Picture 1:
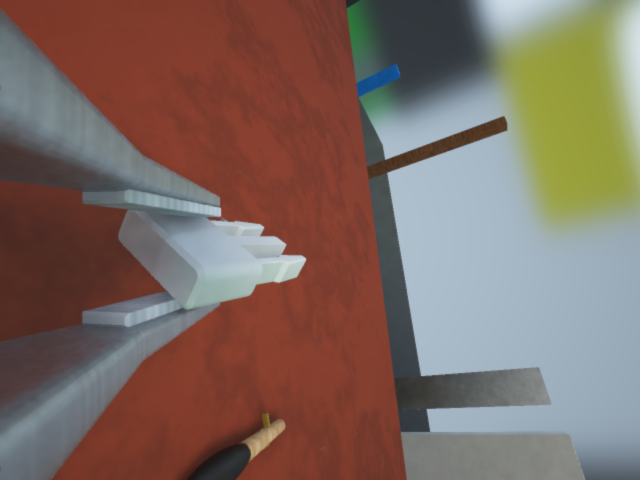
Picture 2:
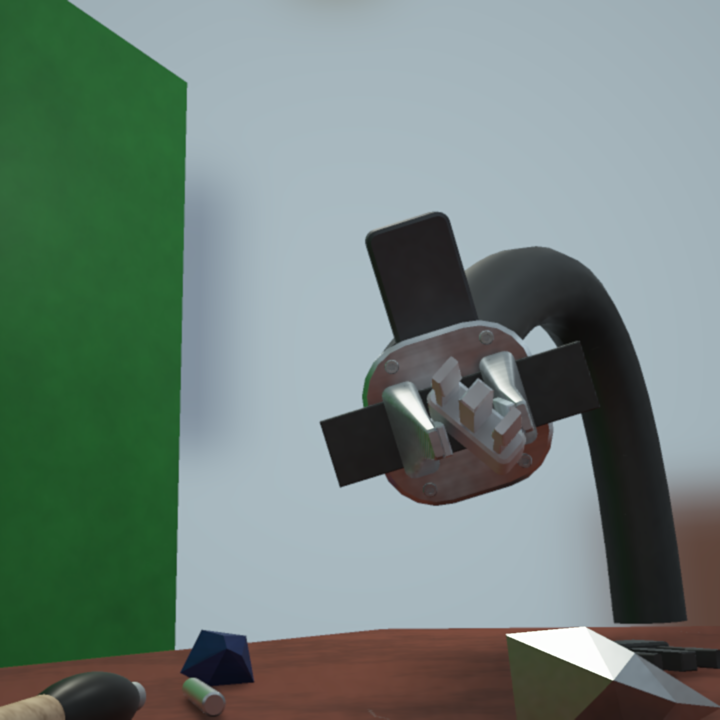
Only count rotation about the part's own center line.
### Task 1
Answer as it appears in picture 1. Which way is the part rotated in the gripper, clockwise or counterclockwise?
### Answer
Clockwise
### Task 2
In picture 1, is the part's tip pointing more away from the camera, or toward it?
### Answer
Away
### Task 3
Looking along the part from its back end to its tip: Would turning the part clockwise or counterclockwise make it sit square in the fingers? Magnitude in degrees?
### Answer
Counterclockwise, 32°
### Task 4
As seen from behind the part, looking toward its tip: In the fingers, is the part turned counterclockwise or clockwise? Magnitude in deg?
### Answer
Clockwise, 32°
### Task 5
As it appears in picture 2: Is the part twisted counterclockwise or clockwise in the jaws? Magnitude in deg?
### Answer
Counterclockwise, 32°
